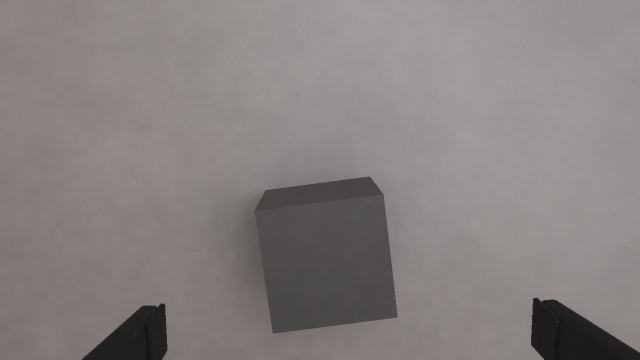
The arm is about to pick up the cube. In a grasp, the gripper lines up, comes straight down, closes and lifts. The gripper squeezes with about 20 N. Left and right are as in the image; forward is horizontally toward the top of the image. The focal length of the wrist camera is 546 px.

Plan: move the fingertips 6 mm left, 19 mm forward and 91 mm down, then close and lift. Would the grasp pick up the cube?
Yes.

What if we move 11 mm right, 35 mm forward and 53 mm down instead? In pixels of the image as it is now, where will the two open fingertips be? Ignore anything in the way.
(230, 177) and (510, 174)

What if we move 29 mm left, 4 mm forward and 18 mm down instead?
(89, 292) and (418, 288)

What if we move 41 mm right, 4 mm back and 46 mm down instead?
(310, 284) and (589, 280)

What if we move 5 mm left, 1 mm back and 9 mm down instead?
(156, 318) and (501, 313)

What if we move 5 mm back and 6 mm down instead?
(172, 334) and (522, 329)
